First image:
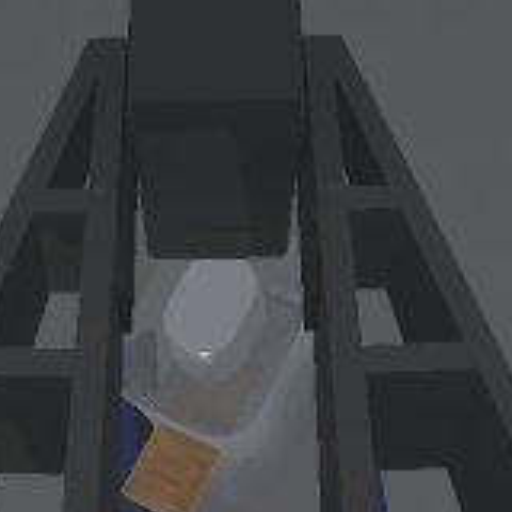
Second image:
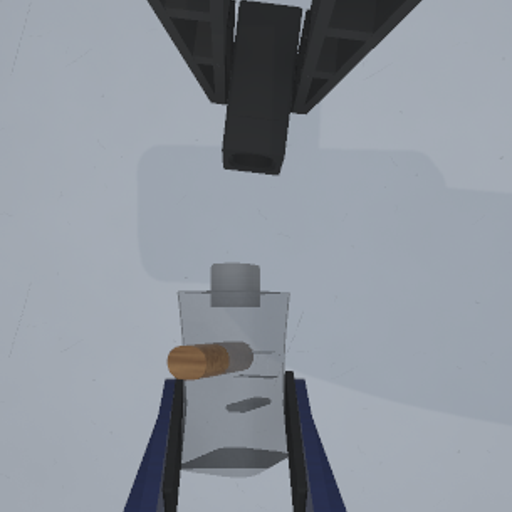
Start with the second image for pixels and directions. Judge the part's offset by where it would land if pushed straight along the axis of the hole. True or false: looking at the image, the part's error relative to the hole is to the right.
False
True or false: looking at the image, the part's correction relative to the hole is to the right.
True
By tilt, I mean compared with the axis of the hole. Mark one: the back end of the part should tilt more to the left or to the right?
left
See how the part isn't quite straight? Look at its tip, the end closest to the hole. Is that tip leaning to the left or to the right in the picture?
Left
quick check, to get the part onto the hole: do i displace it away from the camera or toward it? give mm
away from the camera, 4 mm
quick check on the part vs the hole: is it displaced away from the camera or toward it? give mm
toward the camera, 4 mm
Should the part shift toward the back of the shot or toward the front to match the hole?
Toward the back
